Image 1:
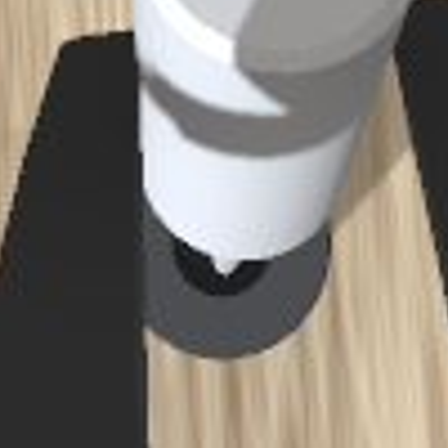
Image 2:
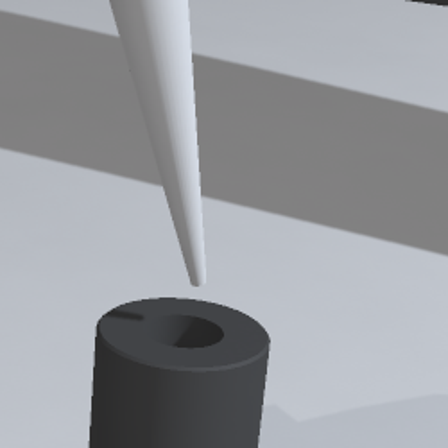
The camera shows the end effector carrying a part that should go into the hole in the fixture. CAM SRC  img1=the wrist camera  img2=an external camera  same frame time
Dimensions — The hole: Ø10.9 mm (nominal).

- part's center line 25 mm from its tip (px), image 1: (234, 207)
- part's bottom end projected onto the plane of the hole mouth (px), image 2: (194, 329)
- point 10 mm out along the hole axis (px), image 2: (189, 261)
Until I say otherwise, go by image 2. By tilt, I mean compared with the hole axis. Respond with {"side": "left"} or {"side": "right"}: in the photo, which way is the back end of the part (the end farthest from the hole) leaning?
{"side": "left"}
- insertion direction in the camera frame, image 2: [-0.08, 0.86, 0.51]
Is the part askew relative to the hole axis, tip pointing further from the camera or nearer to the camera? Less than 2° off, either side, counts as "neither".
further
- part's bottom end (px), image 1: (225, 264)
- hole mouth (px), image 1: (222, 243)
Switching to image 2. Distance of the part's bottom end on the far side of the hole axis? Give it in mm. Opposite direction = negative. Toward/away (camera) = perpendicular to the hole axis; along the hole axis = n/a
1
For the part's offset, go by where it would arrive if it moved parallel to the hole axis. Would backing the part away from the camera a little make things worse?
Yes
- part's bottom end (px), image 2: (198, 282)
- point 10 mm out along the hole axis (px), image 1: (223, 248)
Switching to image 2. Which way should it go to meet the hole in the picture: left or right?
Left
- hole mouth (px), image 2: (183, 331)
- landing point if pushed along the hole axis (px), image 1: (224, 260)
